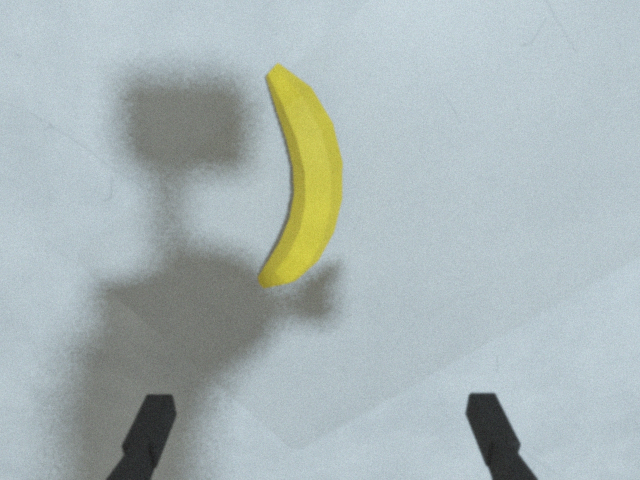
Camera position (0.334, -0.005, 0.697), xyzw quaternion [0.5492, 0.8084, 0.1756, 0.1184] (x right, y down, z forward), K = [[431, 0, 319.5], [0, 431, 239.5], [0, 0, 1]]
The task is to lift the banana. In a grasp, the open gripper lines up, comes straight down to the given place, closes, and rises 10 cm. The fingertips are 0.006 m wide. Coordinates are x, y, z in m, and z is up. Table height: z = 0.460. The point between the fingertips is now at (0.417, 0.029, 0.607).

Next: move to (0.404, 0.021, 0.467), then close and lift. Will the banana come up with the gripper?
Yes.
